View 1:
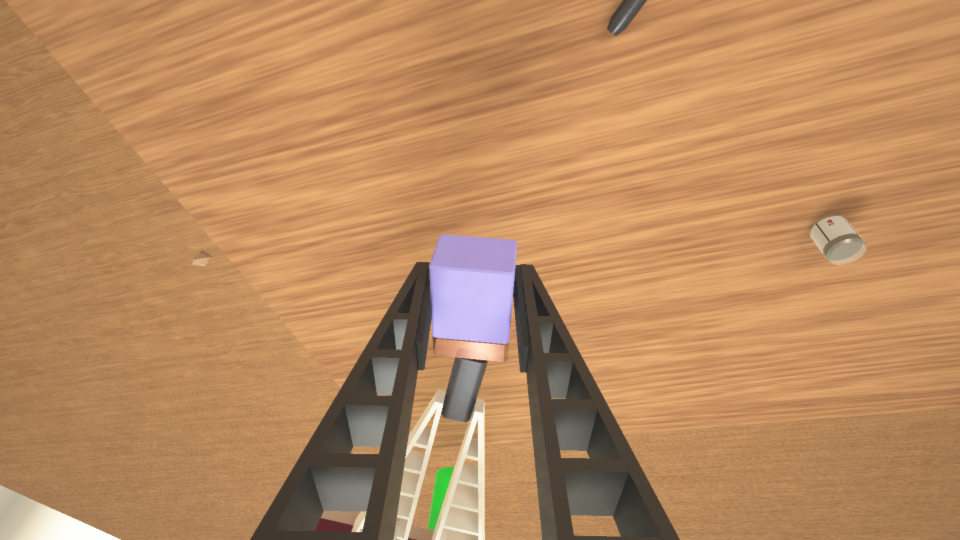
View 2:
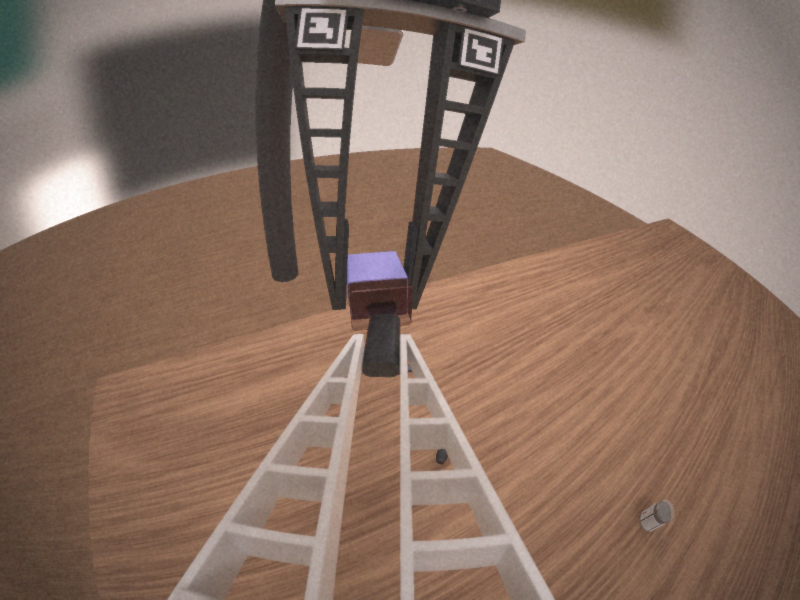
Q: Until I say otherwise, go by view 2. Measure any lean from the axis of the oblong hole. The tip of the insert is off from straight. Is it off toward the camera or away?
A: away
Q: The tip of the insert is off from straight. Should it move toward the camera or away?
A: toward
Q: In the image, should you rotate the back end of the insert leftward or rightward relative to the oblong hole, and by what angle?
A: Rightward, 10°
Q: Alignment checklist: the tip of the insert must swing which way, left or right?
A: left
